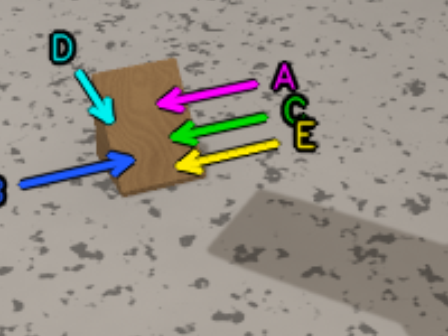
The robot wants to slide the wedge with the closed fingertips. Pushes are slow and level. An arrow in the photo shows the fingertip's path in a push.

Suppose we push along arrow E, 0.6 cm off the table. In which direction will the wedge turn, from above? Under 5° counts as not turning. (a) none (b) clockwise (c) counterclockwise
b
